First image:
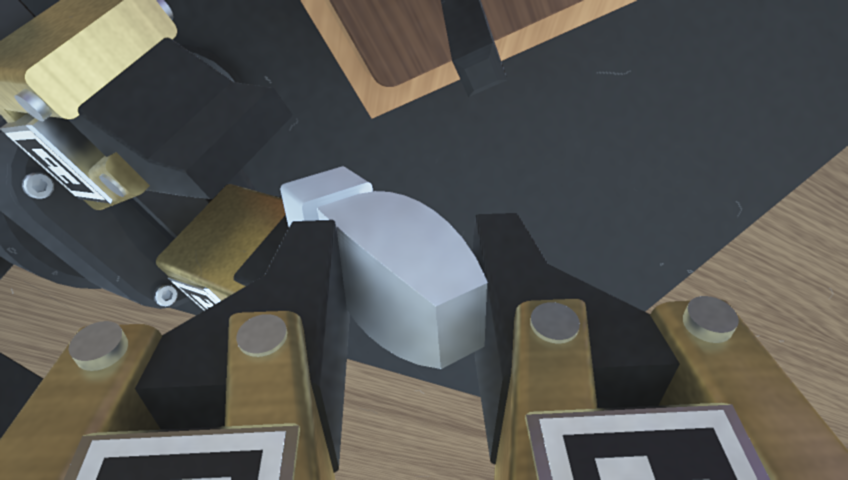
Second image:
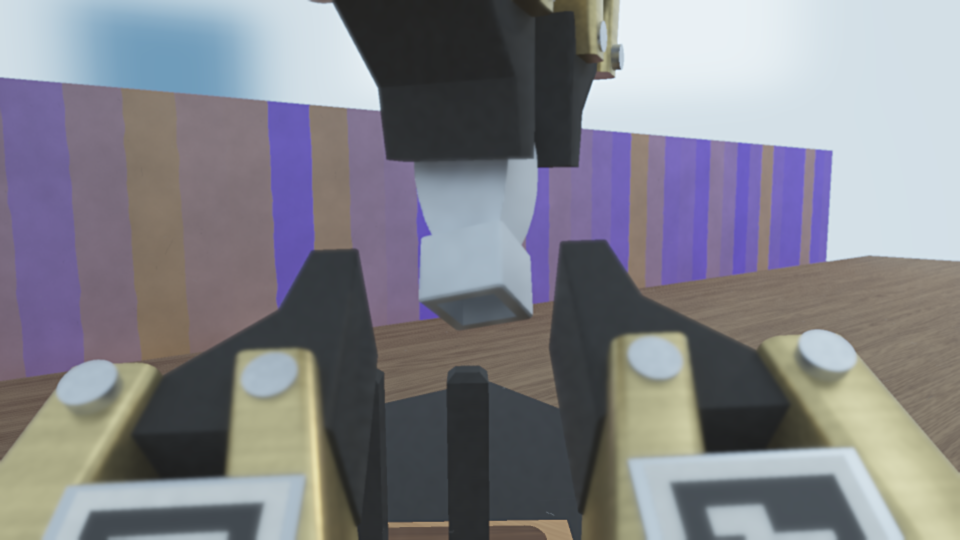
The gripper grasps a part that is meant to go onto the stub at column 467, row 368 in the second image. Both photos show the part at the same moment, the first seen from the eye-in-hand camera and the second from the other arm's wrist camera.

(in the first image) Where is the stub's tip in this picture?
x=481, y=74

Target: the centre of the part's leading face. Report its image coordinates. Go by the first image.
x=319, y=206

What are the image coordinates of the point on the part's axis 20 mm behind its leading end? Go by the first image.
x=378, y=255

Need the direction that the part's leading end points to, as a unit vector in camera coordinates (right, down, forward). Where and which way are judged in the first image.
[-0.54, -0.38, 0.75]

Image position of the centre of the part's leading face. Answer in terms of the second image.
x=477, y=310

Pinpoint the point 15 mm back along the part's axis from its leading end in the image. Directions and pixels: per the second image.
x=477, y=210

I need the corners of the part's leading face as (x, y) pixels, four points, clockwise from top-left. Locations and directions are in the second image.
x=416, y=301, x=502, y=284, x=534, y=319, x=456, y=332

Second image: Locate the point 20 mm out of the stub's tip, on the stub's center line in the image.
x=466, y=258

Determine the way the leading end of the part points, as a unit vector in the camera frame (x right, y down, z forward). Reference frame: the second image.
[0.00, 0.89, -0.45]

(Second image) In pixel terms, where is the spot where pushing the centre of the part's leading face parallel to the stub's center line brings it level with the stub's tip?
x=478, y=434

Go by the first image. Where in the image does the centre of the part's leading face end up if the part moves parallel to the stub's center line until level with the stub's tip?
x=327, y=151

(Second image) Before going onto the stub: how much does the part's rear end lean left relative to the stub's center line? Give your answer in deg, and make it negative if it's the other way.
-1

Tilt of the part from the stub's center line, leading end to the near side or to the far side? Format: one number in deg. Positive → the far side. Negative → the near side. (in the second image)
-34

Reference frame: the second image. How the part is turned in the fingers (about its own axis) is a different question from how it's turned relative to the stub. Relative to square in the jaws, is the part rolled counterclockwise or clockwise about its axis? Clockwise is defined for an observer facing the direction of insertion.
Counterclockwise

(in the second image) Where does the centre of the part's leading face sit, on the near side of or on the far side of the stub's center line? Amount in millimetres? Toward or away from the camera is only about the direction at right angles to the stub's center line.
31 mm to the near side

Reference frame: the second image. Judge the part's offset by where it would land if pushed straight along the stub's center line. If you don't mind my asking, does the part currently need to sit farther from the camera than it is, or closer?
farther

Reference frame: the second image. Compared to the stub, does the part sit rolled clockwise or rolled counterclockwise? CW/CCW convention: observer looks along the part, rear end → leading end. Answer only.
Clockwise
